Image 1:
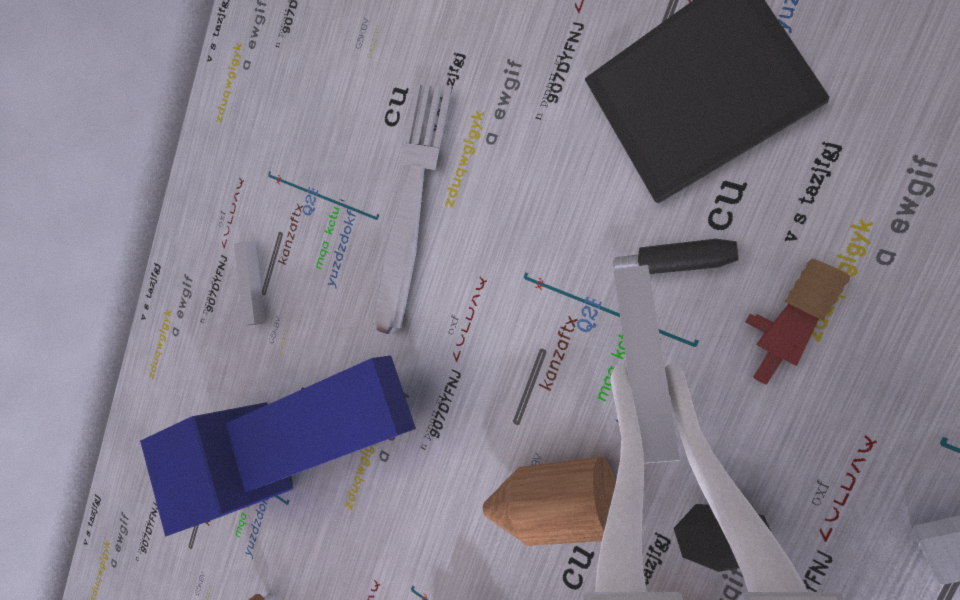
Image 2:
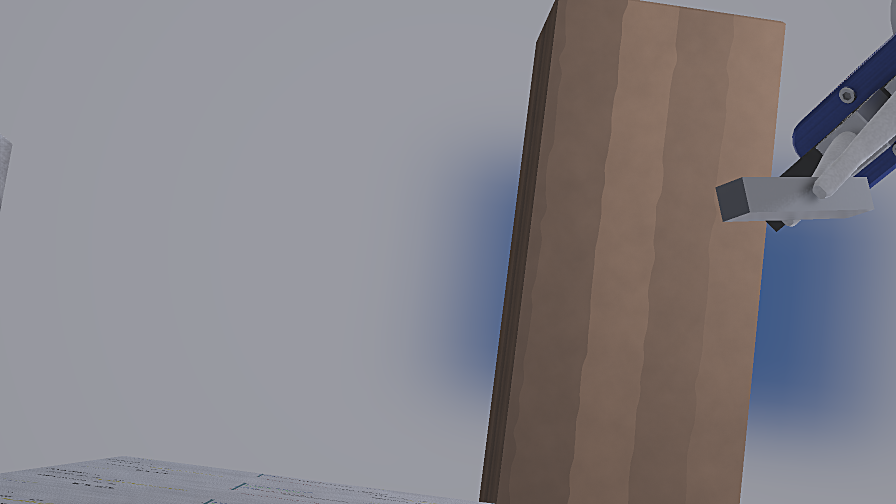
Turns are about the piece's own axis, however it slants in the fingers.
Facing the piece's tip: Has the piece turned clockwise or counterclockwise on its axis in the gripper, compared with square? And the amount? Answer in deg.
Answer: Clockwise, 16.6 degrees
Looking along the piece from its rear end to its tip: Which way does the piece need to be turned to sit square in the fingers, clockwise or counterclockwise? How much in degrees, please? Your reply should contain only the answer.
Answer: Clockwise, 16.6 degrees
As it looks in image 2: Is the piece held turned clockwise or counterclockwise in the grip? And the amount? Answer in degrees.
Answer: Clockwise, 16.6 degrees
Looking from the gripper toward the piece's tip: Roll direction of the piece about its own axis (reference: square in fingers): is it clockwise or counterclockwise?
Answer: Counterclockwise
